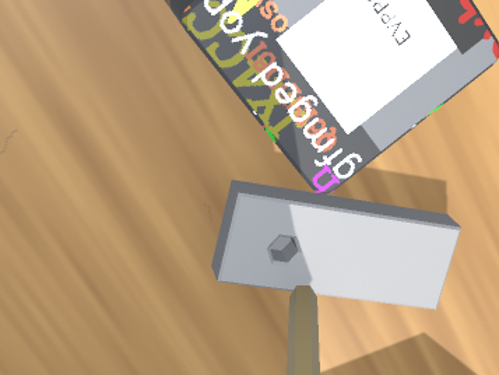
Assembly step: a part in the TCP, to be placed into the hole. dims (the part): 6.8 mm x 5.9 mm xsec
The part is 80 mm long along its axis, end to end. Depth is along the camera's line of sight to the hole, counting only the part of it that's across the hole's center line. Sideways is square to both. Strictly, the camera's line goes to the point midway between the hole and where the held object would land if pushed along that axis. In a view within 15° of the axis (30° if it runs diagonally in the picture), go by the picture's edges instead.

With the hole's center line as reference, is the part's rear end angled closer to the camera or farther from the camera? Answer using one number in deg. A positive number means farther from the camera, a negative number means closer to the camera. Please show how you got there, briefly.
Tip at [303, 296]
30 mm back along its center line: [303, 347]
If it were straight, that would be at [336, 357]
The difference has a component of 22.4 px closer to the camera
At about 4.0 px/mm, that's 22.4 / 4.0 = 5.6 mm
Its rear end leans asin(5.6 / 30) = 11° that way, so its tip points farther from the camera
So: -11

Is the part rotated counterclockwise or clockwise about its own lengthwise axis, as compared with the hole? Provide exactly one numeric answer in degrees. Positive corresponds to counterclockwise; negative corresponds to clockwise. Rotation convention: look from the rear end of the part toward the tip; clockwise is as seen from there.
+14

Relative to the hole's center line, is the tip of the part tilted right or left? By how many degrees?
10° right

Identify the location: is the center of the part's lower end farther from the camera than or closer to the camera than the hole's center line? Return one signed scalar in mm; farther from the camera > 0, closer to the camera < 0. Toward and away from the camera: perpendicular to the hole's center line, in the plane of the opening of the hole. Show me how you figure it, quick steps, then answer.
Tip at [303, 296], hole at [284, 250]
Gap along the axis ≈ 2.1 mm
Pushed straight in, it lands at [301, 292]
Its miss has a component of 44.6 px farther from the camera
Scale that way ≈ 3.67 px/mm
Offset = 44.6 / 3.67 = 12.2 mm
So: +12.2

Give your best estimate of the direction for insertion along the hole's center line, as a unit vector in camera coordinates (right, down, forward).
[-0.24, -0.32, 0.92]

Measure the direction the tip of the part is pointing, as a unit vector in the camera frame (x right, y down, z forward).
[0.00, -0.24, 0.97]

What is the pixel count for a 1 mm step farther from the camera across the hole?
3.7

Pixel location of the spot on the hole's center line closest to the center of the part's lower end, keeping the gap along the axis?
[286, 254]

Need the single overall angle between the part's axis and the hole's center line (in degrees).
15
